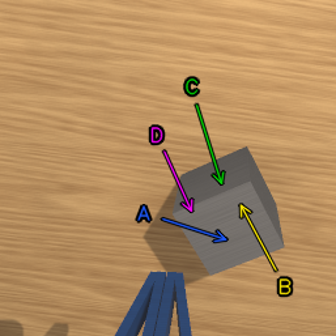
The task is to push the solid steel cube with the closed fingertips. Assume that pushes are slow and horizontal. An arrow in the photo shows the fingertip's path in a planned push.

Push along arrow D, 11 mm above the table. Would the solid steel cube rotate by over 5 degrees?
Yes.
